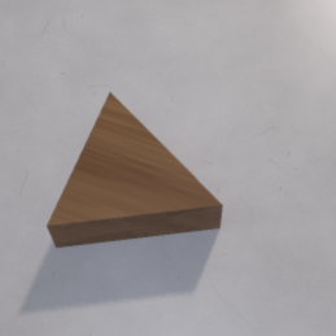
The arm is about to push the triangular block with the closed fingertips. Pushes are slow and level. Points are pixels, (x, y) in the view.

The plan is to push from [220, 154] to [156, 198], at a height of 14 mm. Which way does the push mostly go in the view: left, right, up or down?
left

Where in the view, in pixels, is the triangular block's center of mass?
[128, 185]

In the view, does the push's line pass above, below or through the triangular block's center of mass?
Below it

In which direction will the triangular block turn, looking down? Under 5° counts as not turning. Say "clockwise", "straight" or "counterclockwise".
clockwise
